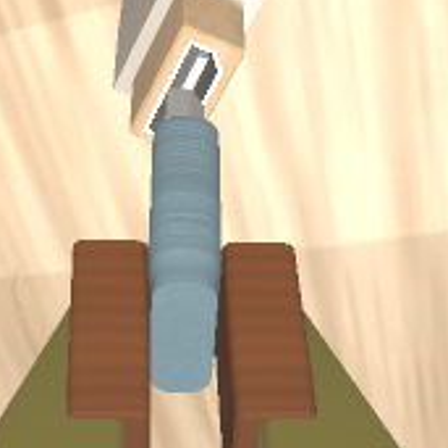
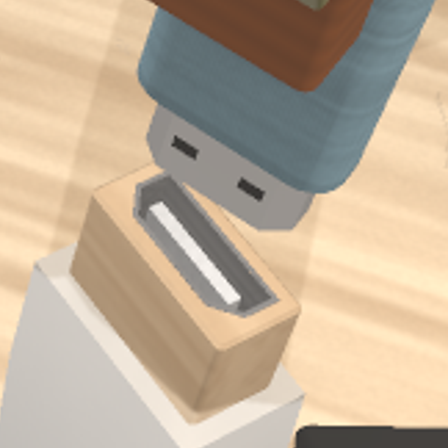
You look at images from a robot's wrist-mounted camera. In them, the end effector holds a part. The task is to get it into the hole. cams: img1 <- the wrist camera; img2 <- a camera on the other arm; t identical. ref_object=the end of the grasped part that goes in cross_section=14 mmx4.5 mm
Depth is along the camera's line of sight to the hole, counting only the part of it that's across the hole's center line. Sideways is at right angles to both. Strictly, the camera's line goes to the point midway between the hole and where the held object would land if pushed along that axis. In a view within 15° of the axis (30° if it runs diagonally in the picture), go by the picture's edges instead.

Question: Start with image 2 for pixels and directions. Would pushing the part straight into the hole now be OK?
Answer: No. Turn the part 22° clockwise, as seen from its back end. Then slide it straight in.
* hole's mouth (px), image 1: (185, 94)
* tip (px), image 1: (184, 135)
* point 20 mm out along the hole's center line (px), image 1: (183, 189)
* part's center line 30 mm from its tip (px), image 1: (183, 291)
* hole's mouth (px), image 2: (196, 246)
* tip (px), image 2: (219, 182)
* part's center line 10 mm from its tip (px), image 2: (249, 108)
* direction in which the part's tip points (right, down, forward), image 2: [-0.09, 0.61, 0.78]
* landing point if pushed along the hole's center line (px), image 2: (196, 246)
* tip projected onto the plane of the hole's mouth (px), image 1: (185, 94)
